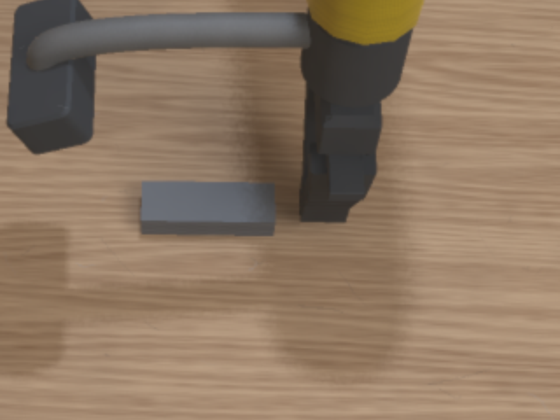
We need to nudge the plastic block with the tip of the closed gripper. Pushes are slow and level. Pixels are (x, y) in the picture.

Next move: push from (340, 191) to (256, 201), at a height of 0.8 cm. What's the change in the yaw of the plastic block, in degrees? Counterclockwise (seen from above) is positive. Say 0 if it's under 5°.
0
